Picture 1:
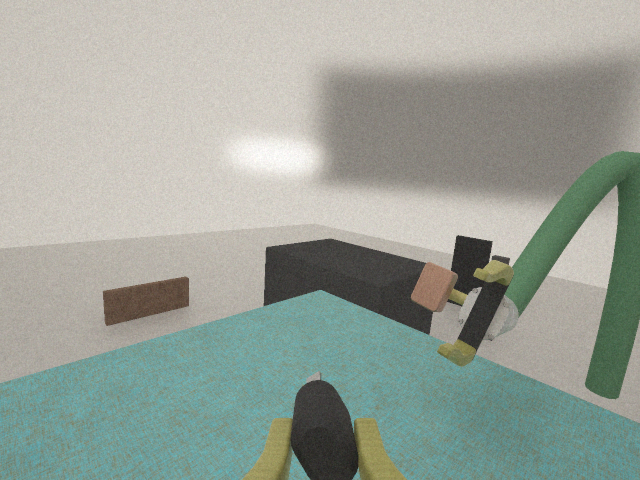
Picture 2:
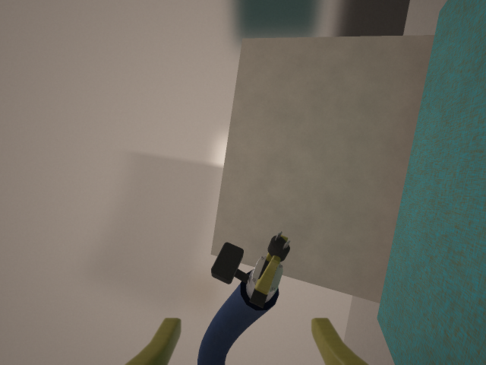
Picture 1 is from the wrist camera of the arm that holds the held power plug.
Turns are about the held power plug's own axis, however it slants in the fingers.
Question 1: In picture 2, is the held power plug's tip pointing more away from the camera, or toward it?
toward

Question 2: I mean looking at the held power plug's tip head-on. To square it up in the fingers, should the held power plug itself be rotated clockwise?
no
